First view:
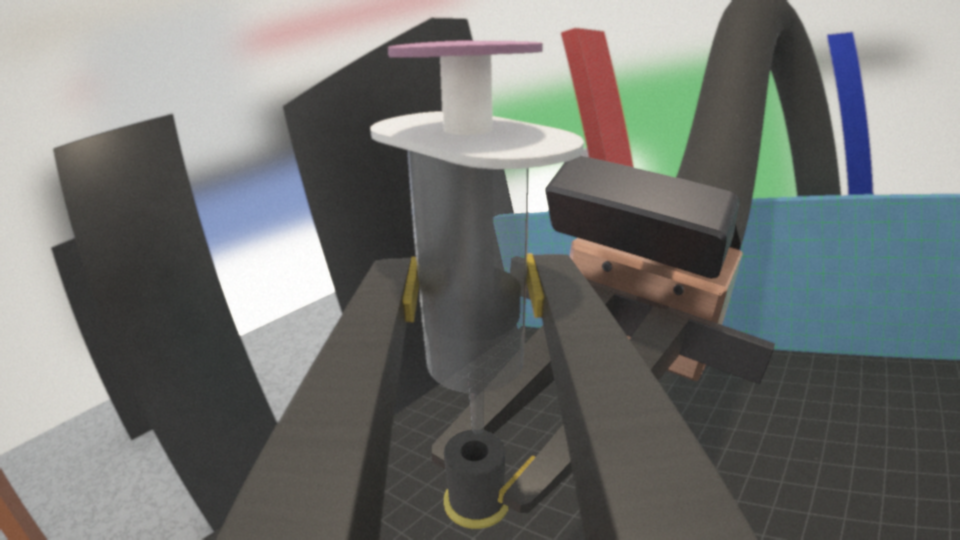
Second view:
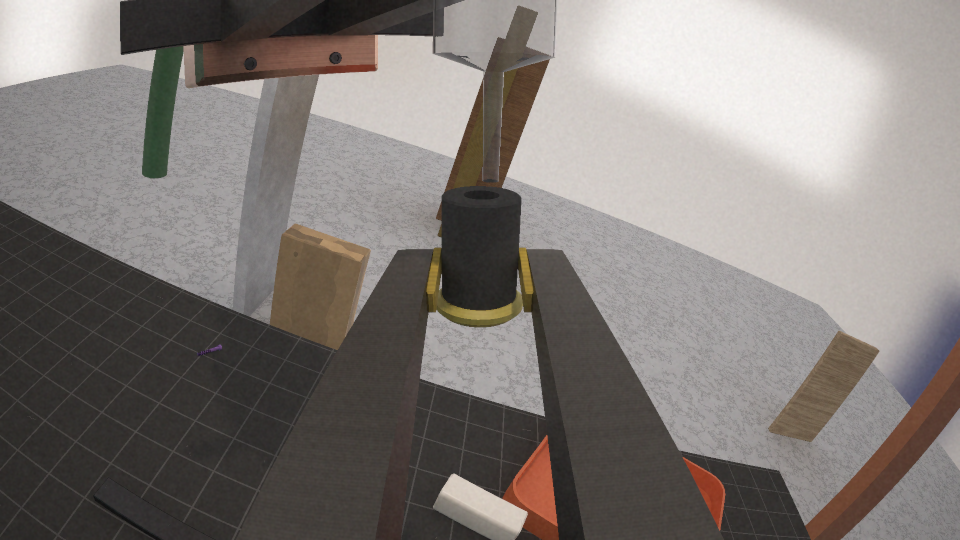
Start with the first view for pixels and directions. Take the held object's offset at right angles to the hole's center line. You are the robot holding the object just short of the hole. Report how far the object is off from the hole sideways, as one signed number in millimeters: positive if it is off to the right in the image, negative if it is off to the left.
+1.0 mm

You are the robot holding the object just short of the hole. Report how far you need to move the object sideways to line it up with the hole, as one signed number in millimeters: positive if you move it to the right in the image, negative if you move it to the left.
-1.0 mm

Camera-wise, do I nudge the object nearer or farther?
nearer

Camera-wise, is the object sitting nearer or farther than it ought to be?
farther

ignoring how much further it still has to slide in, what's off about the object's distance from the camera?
it's too far
